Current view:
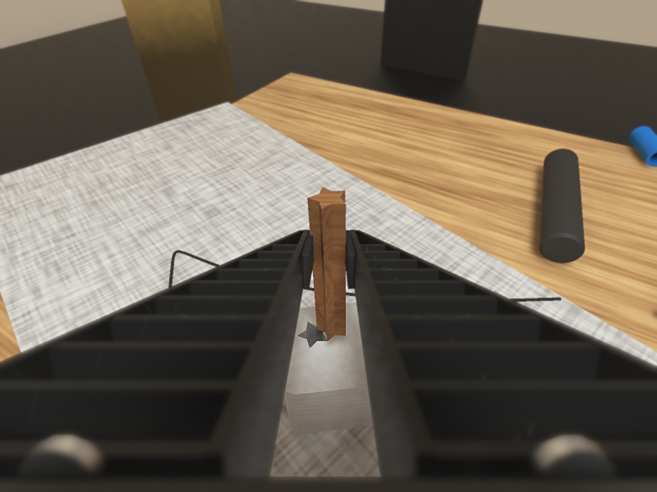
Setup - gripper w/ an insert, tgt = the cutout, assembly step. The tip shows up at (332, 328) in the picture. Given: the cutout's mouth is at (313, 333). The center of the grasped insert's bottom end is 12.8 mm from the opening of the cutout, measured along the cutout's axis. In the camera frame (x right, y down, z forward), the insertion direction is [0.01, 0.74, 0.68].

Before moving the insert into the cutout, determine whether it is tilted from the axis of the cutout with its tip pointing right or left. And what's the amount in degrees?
Right, 1°
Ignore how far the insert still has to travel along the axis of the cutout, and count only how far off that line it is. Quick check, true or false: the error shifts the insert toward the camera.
True
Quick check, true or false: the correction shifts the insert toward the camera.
False
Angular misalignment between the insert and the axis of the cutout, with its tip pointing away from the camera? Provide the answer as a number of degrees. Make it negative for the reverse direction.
-3
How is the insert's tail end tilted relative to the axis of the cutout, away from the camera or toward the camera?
Away
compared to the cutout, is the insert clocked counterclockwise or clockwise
clockwise
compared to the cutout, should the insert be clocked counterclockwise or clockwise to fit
counterclockwise
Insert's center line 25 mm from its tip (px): (331, 289)
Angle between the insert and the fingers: 64°
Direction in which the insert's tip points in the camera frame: [0.02, 0.77, 0.64]
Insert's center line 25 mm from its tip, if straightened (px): (332, 291)
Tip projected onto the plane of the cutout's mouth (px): (332, 344)
